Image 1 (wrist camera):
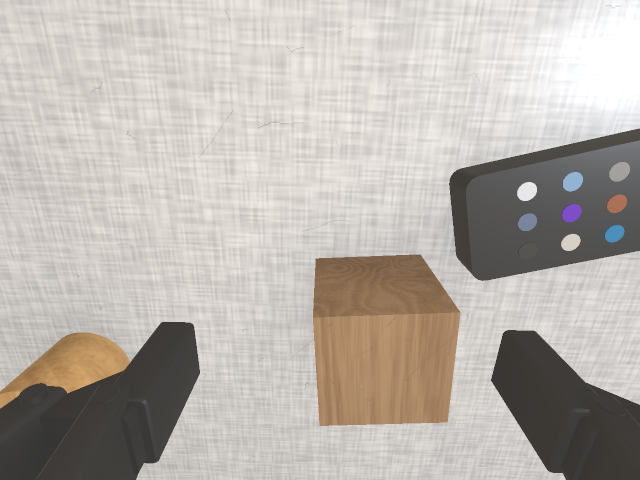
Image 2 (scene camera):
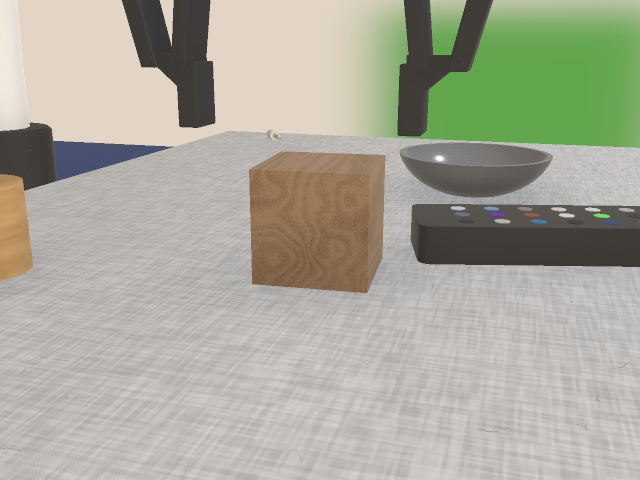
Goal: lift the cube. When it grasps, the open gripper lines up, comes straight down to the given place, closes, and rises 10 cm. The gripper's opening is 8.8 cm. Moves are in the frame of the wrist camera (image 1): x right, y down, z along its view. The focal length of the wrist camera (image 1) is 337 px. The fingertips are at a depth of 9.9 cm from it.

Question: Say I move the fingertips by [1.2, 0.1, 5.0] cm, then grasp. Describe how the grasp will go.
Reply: It's held firmly, and lifts cleanly.

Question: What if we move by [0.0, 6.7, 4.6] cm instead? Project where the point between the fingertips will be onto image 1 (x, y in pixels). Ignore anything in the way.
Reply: [338, 471]

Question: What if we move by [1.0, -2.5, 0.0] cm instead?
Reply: [381, 268]

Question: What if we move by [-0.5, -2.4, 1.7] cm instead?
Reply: [329, 267]

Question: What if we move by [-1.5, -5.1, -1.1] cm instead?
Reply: [294, 172]

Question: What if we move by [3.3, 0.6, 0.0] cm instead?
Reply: [459, 373]

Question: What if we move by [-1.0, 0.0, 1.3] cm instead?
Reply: [313, 339]
